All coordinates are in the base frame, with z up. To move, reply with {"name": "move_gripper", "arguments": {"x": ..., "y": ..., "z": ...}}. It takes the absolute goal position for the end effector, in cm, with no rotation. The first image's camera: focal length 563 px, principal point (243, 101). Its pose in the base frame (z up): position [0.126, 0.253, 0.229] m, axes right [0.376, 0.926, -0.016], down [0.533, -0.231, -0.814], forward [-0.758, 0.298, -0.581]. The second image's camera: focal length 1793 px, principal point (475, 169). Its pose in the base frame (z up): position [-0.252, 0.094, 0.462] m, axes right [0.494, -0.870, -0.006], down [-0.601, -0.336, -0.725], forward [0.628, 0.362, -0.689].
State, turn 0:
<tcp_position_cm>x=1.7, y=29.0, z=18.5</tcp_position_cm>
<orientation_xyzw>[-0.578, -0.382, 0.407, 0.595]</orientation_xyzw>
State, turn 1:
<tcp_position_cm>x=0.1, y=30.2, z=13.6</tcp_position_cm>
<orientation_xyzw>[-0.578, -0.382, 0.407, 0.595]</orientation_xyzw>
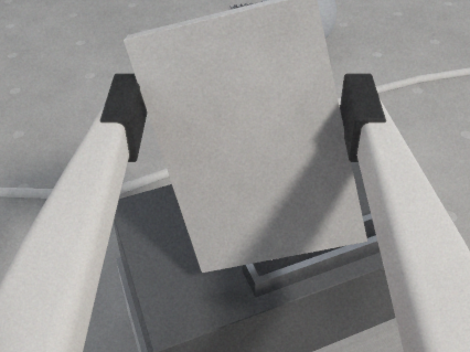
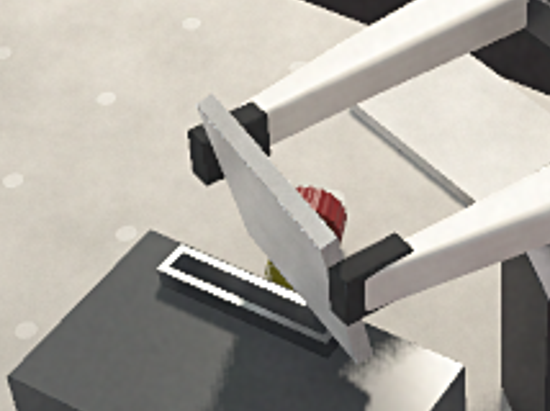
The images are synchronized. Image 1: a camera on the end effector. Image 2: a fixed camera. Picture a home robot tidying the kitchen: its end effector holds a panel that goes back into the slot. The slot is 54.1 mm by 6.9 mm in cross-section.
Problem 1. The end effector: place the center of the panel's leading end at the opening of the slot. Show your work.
Now at x=0.1, y=30.2, z=13.6
Move by x=-0.3, y=1.9, z=-0.7
x: 0.1 - 0.3 = -0.2
y: 30.2 + 1.9 = 32.1
z: 13.6 - 0.7 = 12.9
Answer: {"name": "move_gripper", "arguments": {"x": -0.2, "y": 32.1, "z": 12.9}}
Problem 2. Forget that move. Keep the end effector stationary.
{"name": "move_gripper", "arguments": {"x": 0.1, "y": 30.2, "z": 13.6}}
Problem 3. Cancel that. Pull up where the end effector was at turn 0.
x=1.7, y=29.0, z=18.5
